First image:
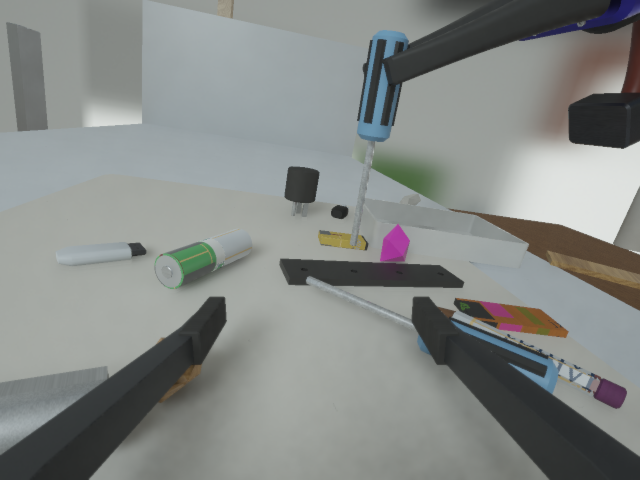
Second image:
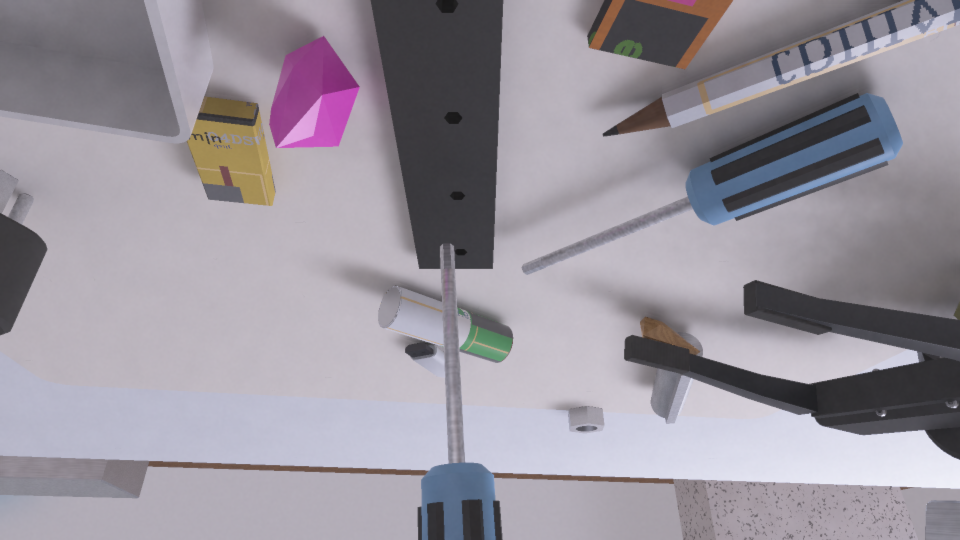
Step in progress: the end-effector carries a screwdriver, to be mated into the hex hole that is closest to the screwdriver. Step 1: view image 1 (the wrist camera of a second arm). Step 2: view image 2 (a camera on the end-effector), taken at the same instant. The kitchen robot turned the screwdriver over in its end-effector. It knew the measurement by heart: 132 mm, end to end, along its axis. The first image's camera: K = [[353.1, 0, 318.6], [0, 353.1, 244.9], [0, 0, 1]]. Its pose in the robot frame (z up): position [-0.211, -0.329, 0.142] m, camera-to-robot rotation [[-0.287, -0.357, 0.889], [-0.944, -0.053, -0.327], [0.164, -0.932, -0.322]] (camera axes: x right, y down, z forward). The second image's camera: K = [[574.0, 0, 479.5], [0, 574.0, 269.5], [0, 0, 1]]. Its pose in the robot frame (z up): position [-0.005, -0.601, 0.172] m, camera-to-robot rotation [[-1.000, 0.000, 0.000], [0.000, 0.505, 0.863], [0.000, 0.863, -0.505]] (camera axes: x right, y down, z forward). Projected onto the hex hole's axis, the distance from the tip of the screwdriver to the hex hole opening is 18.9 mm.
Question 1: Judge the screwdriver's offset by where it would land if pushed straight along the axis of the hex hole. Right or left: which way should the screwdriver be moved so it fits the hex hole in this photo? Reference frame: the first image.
right
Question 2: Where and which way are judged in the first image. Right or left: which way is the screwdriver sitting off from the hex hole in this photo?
left
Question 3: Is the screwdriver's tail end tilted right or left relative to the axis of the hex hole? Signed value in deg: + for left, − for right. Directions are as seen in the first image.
1
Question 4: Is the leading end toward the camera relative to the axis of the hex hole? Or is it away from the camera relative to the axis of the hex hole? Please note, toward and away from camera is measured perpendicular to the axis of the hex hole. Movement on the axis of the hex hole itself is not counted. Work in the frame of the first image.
away
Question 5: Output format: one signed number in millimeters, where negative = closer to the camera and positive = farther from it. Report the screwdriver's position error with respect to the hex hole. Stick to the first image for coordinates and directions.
1
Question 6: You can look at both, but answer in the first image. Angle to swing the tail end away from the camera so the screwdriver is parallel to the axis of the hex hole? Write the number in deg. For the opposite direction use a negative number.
5
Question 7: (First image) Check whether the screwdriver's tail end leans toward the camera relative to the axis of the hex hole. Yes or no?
yes
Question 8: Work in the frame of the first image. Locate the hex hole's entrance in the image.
x=354, y=271
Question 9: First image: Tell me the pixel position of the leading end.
x=352, y=244
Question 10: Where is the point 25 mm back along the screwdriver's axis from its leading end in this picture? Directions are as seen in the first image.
x=359, y=211
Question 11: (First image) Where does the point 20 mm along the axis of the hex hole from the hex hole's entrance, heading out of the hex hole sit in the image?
x=359, y=245
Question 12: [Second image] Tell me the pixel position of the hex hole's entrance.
x=457, y=195
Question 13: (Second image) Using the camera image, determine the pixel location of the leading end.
x=446, y=245
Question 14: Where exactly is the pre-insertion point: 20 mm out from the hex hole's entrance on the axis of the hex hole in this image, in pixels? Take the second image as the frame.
x=456, y=242
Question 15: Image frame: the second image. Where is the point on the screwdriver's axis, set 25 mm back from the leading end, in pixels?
x=449, y=312
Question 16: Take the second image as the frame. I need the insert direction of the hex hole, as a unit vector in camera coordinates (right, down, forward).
[0.00, -0.86, 0.51]
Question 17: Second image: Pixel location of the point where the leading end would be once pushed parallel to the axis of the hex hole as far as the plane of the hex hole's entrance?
x=448, y=201
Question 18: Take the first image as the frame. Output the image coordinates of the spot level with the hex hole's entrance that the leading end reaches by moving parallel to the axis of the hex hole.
x=347, y=269
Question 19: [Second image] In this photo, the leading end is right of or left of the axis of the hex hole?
left
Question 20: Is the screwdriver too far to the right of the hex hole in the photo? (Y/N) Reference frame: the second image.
N
